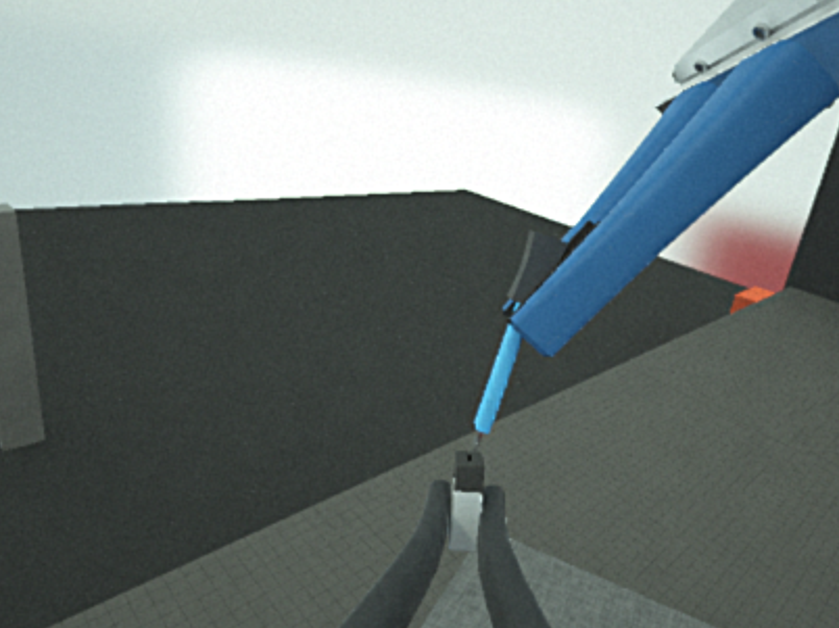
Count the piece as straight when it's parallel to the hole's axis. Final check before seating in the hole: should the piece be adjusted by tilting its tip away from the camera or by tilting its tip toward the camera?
It should be adjusted by tilting its tip 3° toward the camera.

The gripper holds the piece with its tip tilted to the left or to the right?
The tip is tilted to the left.

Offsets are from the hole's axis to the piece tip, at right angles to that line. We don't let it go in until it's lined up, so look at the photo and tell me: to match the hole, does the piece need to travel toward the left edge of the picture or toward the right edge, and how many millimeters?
Toward the left edge, 1 mm
